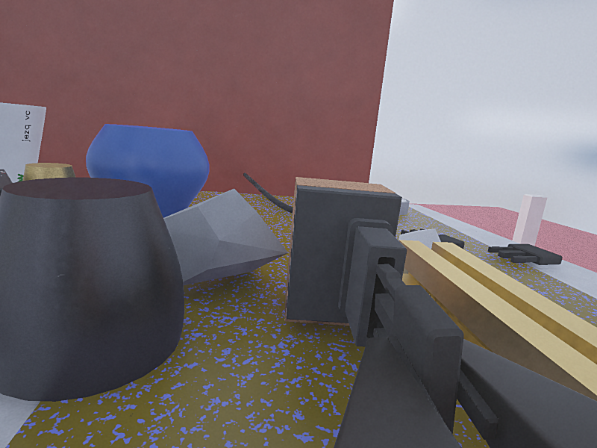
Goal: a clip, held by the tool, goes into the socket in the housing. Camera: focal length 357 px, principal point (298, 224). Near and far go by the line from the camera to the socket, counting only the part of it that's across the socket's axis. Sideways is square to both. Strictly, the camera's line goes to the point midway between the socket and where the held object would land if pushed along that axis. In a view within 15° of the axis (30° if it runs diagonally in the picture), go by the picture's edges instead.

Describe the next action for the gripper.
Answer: Roll the clip 6° clockwise, as seen from its back end. Then guide it straight in.
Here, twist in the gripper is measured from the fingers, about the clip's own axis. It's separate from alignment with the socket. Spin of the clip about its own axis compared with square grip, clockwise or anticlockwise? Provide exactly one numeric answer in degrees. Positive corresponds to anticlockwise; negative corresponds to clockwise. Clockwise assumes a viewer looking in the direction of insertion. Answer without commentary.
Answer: 0
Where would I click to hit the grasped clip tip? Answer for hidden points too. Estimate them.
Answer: (381, 300)
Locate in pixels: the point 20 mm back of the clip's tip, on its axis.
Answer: (402, 335)
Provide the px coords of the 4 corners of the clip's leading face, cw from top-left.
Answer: (376, 264), (389, 263), (386, 335), (373, 335)
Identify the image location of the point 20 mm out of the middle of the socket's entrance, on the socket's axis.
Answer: (399, 334)
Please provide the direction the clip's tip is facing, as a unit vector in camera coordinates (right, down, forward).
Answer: [-0.05, -0.25, 0.97]
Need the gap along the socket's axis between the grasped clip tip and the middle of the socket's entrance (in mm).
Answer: 0.4
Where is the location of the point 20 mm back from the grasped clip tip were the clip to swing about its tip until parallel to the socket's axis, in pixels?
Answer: (400, 335)
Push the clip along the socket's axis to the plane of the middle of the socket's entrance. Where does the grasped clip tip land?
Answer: (380, 300)
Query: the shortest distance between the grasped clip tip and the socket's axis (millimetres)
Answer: 0.3
